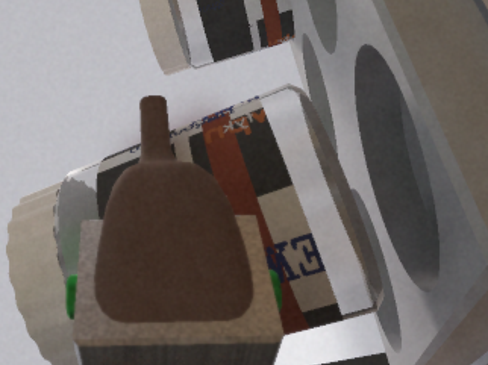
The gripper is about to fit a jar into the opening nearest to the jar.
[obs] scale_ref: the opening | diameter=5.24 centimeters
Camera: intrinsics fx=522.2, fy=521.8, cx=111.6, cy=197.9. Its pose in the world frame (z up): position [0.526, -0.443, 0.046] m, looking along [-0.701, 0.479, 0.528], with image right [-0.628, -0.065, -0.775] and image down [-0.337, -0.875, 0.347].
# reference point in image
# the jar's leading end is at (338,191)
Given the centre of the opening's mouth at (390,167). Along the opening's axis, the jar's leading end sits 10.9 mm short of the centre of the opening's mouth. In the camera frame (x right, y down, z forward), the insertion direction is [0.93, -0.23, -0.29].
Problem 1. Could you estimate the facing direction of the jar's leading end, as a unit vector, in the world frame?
[-0.24, 0.09, -0.97]
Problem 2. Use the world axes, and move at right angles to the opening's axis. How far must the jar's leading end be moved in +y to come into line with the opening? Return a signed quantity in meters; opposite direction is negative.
0.002
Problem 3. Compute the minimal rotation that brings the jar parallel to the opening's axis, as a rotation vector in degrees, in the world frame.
[-5, 4, 2]
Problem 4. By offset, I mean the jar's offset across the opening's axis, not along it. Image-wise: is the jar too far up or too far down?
Too far down
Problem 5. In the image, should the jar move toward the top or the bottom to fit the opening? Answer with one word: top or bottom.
top
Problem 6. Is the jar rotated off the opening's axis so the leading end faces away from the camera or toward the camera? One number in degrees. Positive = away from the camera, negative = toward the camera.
-1
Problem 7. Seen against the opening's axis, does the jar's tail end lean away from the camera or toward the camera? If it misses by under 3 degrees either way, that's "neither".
neither
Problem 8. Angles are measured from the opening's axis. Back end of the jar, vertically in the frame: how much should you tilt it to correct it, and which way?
7°, up
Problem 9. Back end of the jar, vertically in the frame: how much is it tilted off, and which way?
7°, down
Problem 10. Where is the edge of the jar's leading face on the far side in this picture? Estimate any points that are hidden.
(330,192)
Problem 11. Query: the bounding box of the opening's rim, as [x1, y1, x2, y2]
[354, 44, 439, 291]
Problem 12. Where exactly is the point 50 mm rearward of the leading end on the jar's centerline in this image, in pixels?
(128,261)
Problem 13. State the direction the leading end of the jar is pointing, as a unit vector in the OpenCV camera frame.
[0.89, -0.34, -0.30]
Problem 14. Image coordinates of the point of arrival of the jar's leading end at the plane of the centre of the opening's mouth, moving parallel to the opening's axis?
(393,179)
